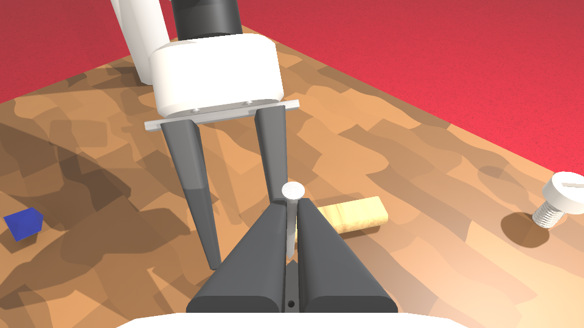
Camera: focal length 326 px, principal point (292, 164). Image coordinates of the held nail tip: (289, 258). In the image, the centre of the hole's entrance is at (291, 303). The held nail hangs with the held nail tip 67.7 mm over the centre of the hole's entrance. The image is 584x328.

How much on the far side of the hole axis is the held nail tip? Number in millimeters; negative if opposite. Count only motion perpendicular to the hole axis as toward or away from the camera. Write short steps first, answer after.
Tip at (289, 258), hole at (291, 303)
Gap along the axis ≈ 67.7 mm
Pushed straight in, it lands at (290, 300)
Its miss has a component of 3.5 px farther from the camera
Scale that way ≈ 1.33 px/mm
Offset = 3.5 / 1.33 = 2.6 mm
Final answer: 2.6
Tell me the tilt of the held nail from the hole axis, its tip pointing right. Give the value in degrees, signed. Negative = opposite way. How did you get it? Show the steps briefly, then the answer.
Tip at (289, 258)
50 mm back along its center line: (292, 210)
If it were straight, that would be at (289, 211)
The difference has a component of 3.2 px right
At about 1.98 px/mm, that's 3.2 / 1.98 = 1.6 mm
Its back end leans asin(1.6 / 50) = 2° that way, so its tip points left
Final answer: -2
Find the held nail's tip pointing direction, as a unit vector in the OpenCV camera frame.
[-0.03, 0.69, 0.72]
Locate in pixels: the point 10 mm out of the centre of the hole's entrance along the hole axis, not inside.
(291, 298)
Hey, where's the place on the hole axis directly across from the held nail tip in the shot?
(290, 262)
